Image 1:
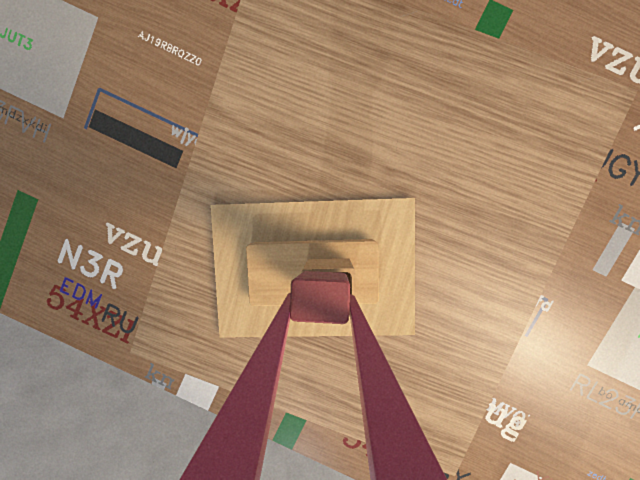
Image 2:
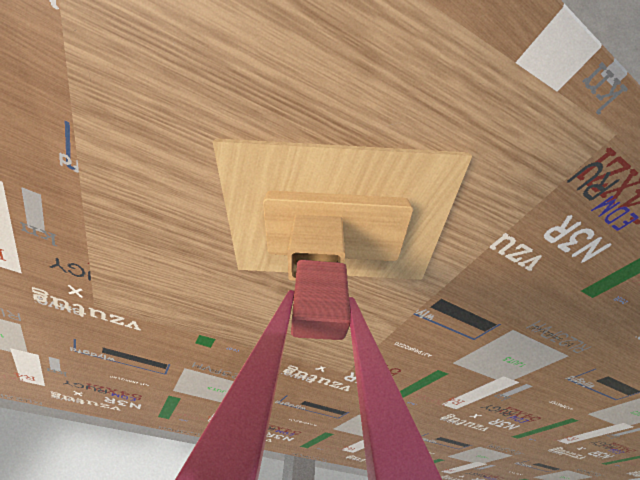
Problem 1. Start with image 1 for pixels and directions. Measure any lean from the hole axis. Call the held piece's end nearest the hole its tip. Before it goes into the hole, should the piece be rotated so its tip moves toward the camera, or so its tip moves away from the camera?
It should be rotated so its tip moves toward the camera.
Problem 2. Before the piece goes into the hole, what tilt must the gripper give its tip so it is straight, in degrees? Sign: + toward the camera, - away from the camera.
+7°
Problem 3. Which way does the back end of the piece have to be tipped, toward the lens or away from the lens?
Away from the lens
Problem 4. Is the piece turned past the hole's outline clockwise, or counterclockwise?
clockwise
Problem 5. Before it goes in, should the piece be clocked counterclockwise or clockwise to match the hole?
counterclockwise
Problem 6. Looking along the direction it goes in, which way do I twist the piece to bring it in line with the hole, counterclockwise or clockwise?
Twist it 4° counterclockwise.
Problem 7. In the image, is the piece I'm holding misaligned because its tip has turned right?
Yes
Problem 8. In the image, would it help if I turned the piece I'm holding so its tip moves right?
No
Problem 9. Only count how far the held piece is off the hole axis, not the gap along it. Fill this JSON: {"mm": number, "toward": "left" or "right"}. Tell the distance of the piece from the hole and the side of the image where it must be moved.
{"mm": 3.8, "toward": "right"}
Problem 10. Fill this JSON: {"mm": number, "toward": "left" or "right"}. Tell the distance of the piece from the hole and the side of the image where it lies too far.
{"mm": 3.8, "toward": "left"}
